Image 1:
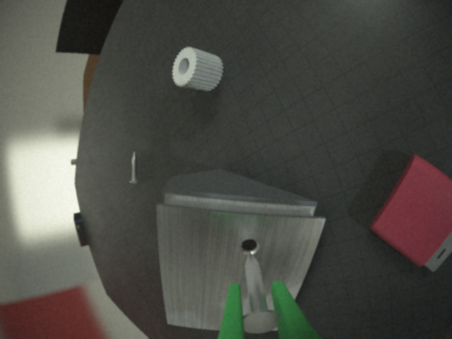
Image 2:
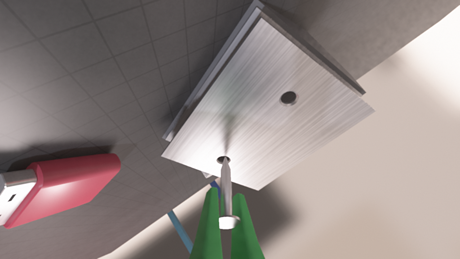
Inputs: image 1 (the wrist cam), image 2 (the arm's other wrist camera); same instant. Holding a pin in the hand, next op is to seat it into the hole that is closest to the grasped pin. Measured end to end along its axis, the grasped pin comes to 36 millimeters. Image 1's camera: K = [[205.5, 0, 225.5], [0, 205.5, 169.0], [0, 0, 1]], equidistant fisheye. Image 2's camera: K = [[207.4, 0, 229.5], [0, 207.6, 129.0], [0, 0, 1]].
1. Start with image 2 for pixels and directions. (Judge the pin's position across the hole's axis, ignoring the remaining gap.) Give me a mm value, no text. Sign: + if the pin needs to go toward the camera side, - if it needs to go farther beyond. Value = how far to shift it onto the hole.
-3

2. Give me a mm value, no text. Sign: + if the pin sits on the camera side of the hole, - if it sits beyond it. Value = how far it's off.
3

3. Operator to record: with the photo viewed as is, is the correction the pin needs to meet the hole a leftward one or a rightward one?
Leftward

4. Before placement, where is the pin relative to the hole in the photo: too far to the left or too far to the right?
It's too far to the right.

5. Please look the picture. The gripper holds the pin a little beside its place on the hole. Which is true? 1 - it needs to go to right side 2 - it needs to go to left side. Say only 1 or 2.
2
